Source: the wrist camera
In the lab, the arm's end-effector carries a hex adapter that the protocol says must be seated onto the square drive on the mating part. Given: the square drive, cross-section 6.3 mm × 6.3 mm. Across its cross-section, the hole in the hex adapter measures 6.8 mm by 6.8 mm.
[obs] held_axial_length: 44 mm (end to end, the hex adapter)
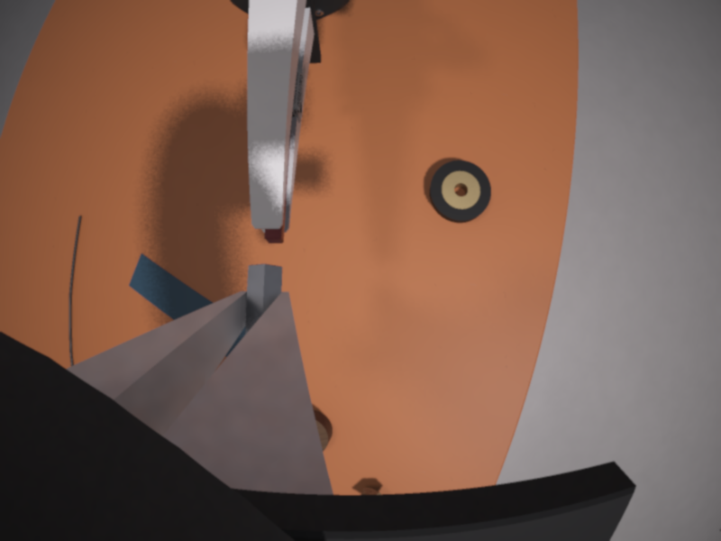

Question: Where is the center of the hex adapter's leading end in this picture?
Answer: [265, 267]
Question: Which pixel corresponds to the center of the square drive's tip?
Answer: [274, 241]
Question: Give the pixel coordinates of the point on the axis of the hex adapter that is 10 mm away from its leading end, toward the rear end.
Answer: [264, 294]
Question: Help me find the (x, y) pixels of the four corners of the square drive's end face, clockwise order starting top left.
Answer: [265, 239], [279, 239], [282, 243], [268, 243]
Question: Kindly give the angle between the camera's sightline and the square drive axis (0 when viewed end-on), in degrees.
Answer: 74
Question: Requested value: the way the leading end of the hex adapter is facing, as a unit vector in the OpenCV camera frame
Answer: [0.00, -0.98, 0.20]
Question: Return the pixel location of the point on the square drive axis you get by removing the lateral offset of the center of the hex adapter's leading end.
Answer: [272, 266]
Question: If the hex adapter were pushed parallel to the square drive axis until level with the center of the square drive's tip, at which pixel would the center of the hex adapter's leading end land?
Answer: [267, 243]
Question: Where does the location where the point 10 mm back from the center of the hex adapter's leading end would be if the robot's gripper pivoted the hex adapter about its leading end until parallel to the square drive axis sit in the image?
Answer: [264, 294]
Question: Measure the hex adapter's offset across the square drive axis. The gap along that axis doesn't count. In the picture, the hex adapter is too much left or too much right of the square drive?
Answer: Too much left
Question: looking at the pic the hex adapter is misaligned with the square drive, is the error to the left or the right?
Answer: to the left
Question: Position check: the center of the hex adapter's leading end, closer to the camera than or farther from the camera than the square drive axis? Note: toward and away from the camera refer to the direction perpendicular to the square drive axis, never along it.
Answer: farther
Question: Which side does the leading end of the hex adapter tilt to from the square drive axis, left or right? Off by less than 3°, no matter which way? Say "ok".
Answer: ok
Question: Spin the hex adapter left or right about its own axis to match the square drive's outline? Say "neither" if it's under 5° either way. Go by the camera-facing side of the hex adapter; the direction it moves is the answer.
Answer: right
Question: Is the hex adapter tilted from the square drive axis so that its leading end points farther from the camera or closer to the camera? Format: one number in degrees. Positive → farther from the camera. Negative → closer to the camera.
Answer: 0
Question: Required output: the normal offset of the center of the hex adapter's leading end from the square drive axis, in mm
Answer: 4
